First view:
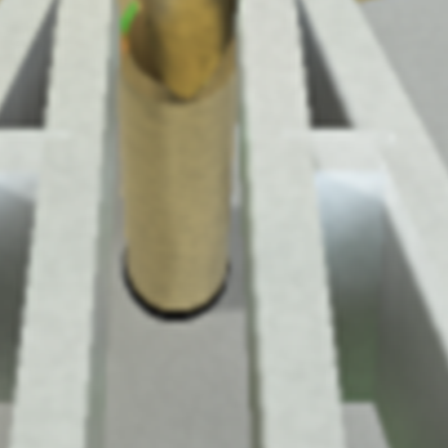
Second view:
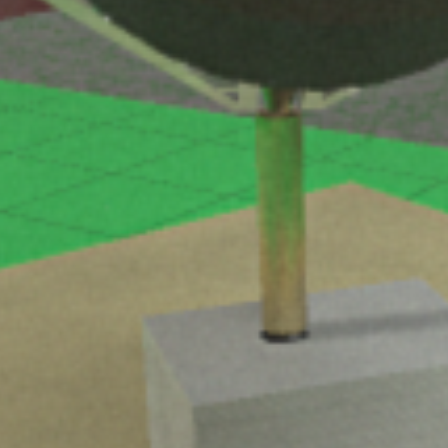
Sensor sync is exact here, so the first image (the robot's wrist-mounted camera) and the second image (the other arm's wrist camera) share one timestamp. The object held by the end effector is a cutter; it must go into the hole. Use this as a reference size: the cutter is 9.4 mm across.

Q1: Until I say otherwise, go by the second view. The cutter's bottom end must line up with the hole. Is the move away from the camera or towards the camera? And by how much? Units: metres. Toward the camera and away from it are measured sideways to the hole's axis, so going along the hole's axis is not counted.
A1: towards, 0.0001 m

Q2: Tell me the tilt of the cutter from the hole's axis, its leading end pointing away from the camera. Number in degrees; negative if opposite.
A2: -0.1

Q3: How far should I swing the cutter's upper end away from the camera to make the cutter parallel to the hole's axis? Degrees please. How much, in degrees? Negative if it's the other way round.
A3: -0.1
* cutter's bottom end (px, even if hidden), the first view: (177, 260)
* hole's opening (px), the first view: (175, 265)
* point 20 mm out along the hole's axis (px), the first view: (175, 184)
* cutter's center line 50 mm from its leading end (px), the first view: (177, 17)
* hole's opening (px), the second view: (284, 334)
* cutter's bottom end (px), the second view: (284, 329)
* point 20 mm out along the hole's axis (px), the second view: (281, 243)
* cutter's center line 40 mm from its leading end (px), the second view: (279, 142)
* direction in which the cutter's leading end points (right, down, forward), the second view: [0.00, 0.94, 0.33]
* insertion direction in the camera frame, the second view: [0.00, 0.94, 0.33]
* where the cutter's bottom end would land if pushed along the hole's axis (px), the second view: (285, 334)
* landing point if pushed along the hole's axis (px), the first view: (177, 264)
